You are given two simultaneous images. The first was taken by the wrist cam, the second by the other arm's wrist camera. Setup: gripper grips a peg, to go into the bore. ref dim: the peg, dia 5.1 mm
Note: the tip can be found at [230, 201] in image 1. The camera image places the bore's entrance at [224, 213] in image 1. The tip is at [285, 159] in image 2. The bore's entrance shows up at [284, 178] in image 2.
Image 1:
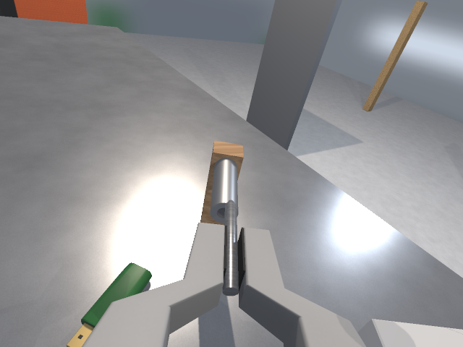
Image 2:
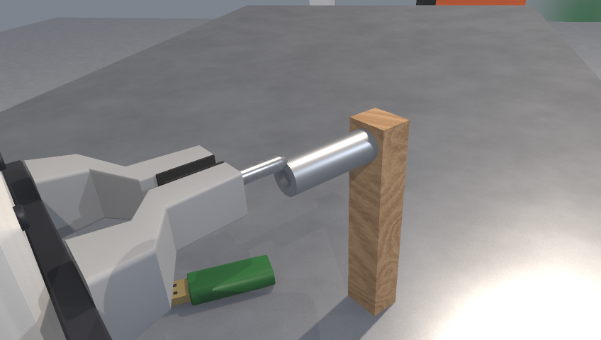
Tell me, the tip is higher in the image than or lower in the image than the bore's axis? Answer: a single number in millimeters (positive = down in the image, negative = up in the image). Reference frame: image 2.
-5.5
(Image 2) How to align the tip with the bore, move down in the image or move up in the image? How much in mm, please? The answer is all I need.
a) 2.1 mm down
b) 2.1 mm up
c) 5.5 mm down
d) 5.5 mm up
c
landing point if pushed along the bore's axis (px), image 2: [286, 159]
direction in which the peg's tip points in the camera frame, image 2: [0.79, -0.33, 0.52]
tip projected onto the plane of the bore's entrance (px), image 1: [230, 201]
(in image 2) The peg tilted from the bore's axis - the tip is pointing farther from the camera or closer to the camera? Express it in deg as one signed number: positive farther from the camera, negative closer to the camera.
0.0
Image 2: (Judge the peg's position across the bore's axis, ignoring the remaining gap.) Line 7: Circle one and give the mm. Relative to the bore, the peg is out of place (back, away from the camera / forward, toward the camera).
Forward, toward the camera, 5.6 mm
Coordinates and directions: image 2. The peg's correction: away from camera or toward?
Away from the camera.
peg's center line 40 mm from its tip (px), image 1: [230, 285]
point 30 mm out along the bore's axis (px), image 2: [202, 212]
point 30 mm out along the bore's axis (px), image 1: [222, 270]
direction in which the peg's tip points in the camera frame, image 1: [0.00, -0.58, 0.81]
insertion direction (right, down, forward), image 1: [0.00, -0.58, 0.81]
